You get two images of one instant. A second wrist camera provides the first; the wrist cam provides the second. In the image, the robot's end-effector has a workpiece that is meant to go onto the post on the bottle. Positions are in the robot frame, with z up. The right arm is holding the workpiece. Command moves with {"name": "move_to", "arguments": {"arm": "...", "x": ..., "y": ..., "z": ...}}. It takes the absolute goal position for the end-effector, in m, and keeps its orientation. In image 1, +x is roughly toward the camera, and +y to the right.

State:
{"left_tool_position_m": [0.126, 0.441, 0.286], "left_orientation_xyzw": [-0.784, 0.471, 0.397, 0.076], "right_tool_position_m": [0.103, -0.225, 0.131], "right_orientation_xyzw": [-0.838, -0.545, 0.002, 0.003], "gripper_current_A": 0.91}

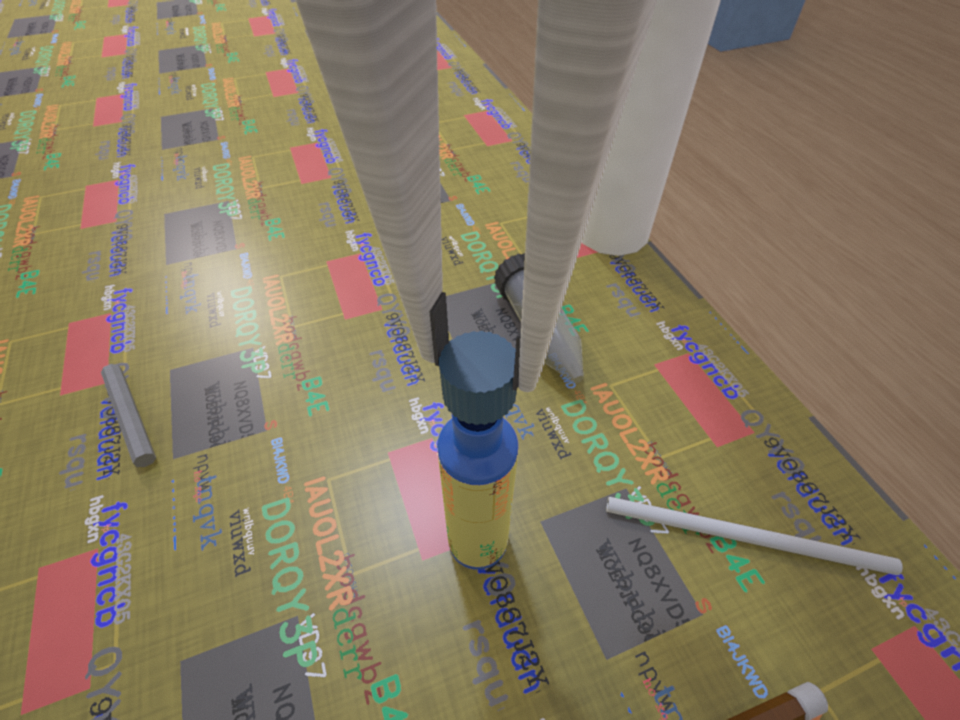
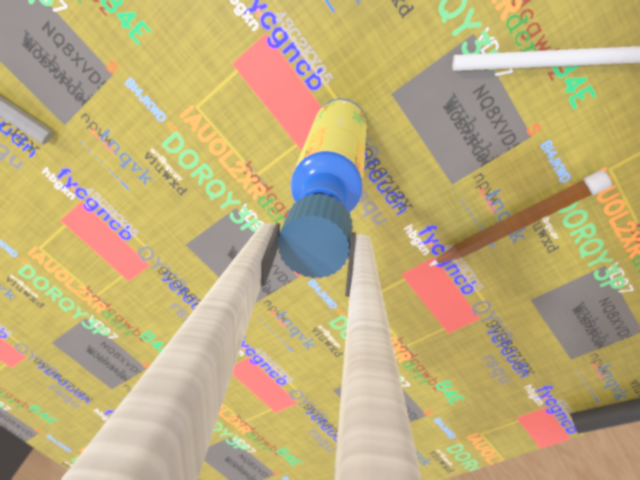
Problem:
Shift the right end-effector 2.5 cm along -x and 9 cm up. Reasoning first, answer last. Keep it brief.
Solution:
Now at [0.103, -0.225, 0.131]
Move by [-0.025, 0.000, 0.090]
x: 0.103 - 0.025 = 0.078
y: -0.225 + 0.000 = -0.225
z: 0.131 + 0.090 = 0.221
So: {"name": "move_to", "arguments": {"arm": "right", "x": 0.078, "y": -0.225, "z": 0.221}}
